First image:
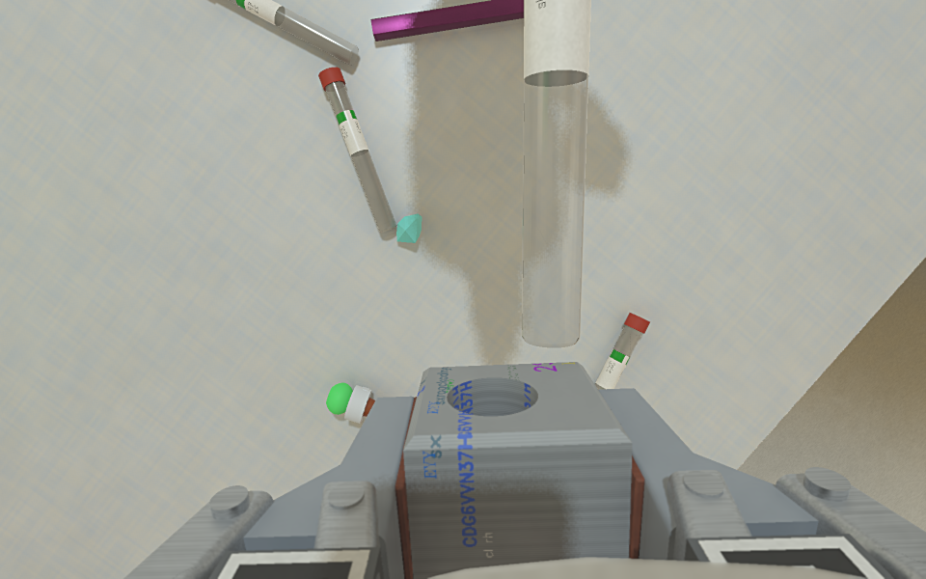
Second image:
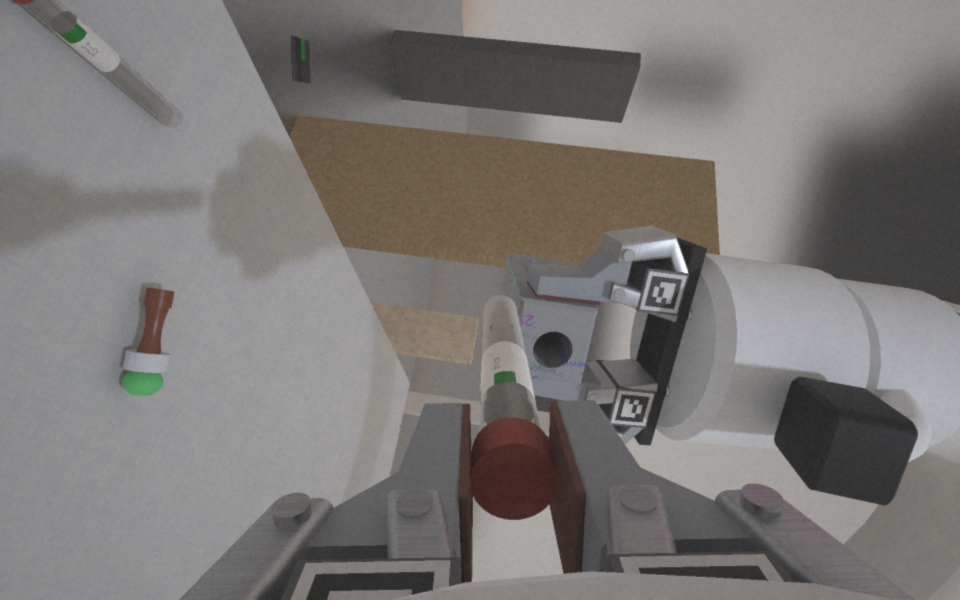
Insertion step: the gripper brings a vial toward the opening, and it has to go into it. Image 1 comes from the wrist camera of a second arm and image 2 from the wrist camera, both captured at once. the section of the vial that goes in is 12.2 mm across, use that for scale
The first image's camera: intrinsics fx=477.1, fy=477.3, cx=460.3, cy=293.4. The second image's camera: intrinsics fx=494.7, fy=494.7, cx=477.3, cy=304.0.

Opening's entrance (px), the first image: (492, 395)
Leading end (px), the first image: (550, 340)
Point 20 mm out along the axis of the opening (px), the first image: (488, 278)
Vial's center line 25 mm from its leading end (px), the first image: (552, 221)
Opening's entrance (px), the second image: (552, 350)
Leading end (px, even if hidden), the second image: (500, 310)
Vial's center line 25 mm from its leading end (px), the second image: (501, 331)
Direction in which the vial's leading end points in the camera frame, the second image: [0.02, -0.26, 0.97]
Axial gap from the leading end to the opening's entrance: 2 mm
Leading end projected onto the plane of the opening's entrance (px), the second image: (500, 308)
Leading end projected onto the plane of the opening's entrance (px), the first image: (550, 348)
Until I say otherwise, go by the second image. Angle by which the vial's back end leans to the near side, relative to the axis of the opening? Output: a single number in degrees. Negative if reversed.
2
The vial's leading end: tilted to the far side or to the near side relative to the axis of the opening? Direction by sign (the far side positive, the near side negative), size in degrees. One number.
2
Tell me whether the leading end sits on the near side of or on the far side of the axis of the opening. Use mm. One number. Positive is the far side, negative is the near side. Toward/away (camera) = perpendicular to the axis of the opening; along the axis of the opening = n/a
-22
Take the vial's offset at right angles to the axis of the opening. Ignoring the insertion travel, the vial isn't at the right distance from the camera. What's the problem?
It's too close to the camera.
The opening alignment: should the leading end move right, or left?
Right
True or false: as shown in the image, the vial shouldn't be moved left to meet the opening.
True
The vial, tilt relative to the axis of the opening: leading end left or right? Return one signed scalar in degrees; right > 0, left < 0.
1
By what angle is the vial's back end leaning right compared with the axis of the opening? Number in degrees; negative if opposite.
-1
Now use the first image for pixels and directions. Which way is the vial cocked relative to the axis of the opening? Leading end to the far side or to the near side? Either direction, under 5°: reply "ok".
ok
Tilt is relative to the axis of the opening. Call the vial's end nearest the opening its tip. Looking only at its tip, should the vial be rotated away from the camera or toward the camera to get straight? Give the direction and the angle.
Away from the camera, 2°
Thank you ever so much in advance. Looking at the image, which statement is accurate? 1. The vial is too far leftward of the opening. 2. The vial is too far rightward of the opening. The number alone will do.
2
